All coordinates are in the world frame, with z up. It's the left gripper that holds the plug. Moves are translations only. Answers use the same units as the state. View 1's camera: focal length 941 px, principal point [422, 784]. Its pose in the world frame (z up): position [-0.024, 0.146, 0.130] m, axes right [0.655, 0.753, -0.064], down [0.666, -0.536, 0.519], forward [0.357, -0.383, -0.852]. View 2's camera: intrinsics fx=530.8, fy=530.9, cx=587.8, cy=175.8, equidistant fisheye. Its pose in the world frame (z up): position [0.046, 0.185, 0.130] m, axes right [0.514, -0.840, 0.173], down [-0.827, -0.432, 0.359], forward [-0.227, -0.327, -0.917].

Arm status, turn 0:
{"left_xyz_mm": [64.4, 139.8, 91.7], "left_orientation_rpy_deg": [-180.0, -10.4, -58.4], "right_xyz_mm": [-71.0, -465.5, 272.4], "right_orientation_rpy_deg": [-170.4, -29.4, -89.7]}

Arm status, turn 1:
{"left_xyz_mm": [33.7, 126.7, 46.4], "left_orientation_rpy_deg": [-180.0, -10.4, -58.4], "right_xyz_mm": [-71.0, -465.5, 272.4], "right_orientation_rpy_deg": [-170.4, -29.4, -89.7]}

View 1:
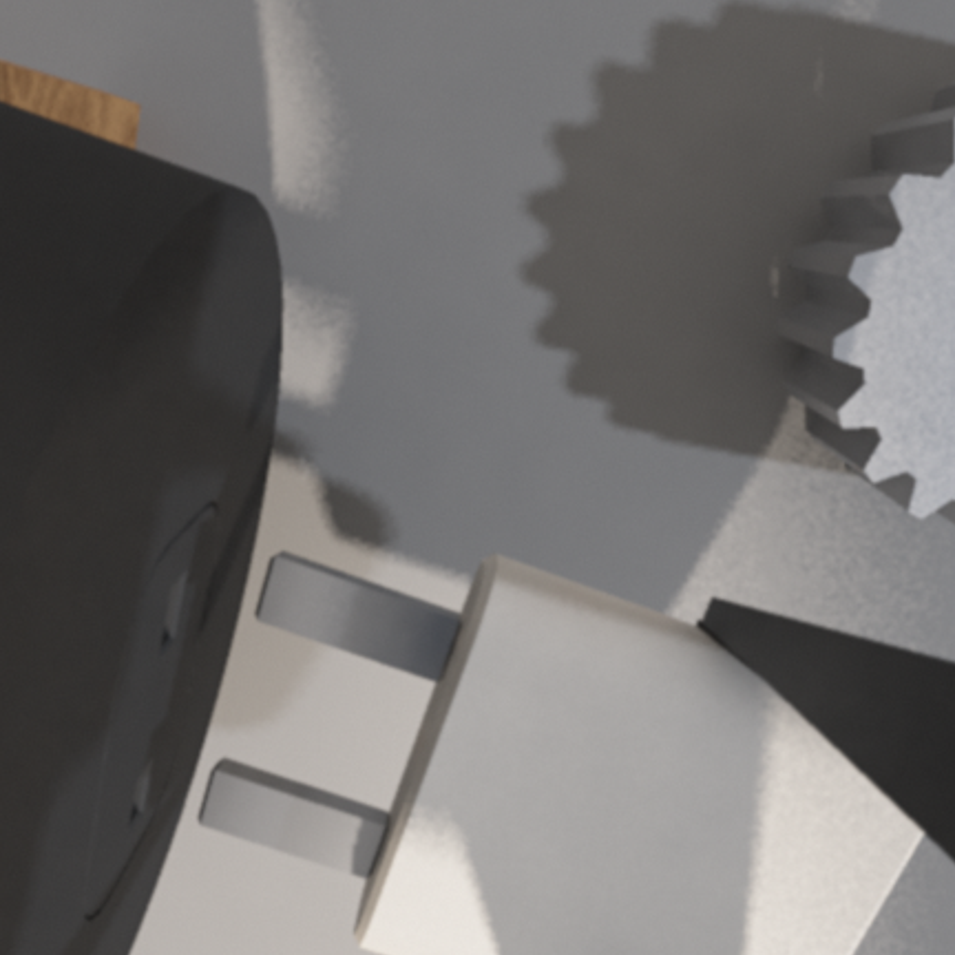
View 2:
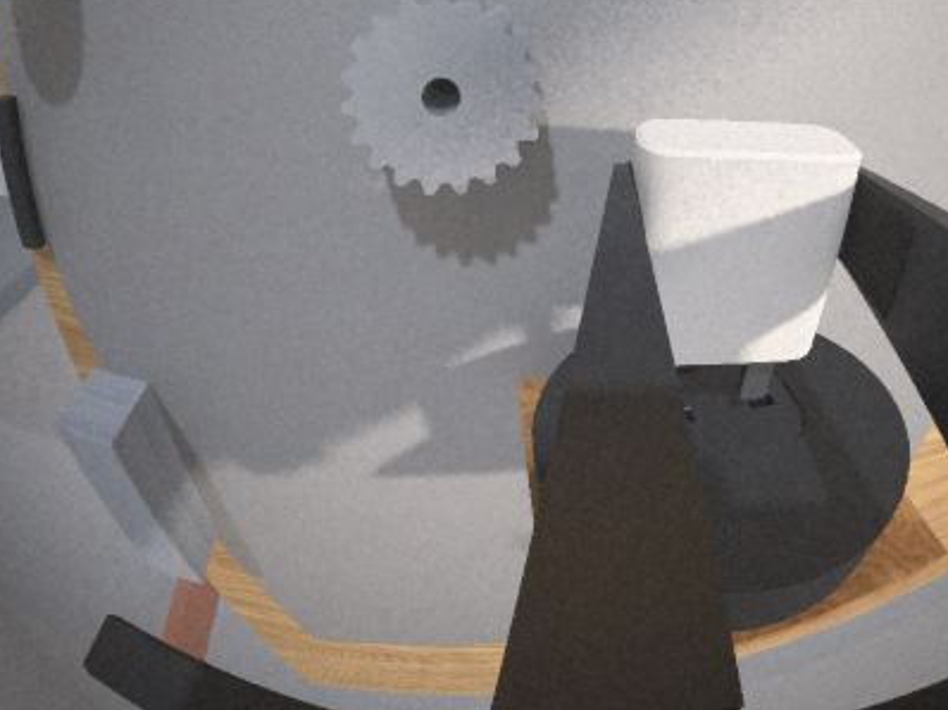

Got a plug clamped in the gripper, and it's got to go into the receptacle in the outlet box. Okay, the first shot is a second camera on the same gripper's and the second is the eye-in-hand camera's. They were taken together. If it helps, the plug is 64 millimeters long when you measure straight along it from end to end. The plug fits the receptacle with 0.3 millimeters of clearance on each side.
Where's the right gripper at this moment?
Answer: [-71.0, -465.5, 272.4]
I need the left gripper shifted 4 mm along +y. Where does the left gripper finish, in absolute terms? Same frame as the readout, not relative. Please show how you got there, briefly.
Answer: Now at [33.7, 126.7, 46.4]
Move by [0.0, 4.0, 0.0]
x: 33.7 + 0.0 = 33.7
y: 126.7 + 4.0 = 130.7
z: 46.4 + 0.0 = 46.4
=> [33.7, 130.7, 46.4]
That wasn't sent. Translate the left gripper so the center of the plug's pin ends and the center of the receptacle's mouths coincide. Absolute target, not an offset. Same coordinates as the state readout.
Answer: [30.4, 117.6, 44.7]
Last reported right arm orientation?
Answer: [-170.4, -29.4, -89.7]
